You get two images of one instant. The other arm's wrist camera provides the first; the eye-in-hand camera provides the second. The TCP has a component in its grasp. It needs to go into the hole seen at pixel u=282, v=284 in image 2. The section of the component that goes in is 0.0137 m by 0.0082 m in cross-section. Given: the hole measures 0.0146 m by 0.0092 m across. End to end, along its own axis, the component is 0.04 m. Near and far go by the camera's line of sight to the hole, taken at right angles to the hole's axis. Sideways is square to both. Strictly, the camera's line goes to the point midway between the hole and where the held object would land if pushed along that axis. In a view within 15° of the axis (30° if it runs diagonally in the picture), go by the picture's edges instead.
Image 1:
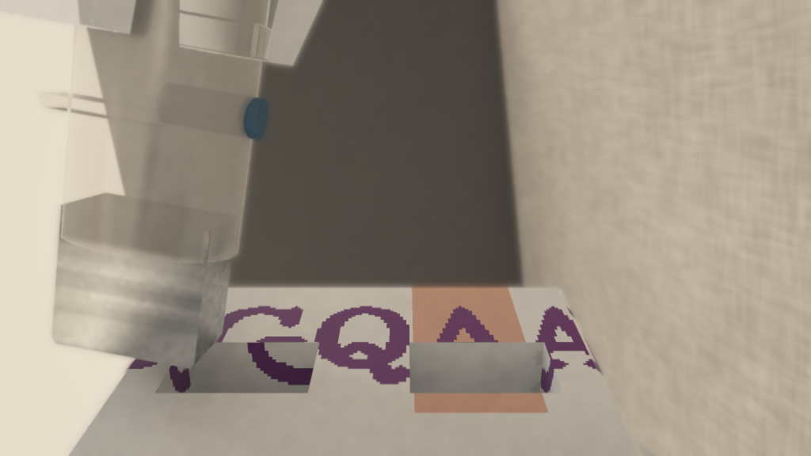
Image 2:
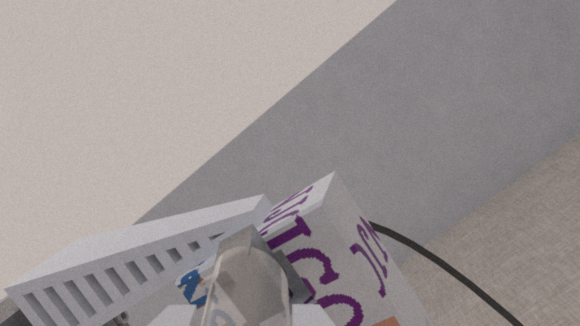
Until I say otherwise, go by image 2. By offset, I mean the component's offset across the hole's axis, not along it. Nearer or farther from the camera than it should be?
nearer
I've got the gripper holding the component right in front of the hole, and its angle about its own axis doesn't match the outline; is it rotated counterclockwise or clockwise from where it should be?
It's rotated 4° clockwise from where it should be.
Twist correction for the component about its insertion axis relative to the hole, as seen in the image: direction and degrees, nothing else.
counterclockwise 4°
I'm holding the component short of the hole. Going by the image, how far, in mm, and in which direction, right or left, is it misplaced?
9 mm, left
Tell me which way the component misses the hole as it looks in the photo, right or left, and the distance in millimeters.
Left, 9 millimeters
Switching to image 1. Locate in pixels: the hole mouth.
[242, 366]
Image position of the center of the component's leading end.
[141, 341]
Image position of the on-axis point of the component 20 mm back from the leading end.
[161, 143]
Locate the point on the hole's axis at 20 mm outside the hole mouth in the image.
[222, 178]
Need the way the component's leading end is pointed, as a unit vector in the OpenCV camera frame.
[-0.17, 0.97, 0.19]
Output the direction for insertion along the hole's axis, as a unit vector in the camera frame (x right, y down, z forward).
[0.00, 0.93, 0.37]
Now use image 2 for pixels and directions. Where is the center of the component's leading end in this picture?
[253, 255]
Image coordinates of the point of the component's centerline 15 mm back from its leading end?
[250, 296]
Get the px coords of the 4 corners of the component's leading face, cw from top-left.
[221, 241], [252, 223], [284, 269], [254, 286]
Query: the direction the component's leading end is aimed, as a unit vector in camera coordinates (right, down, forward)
[-0.03, -0.32, 0.95]
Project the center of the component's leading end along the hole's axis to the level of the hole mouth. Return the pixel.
[257, 249]
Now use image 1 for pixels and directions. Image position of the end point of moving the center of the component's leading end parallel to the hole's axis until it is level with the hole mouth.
[145, 367]
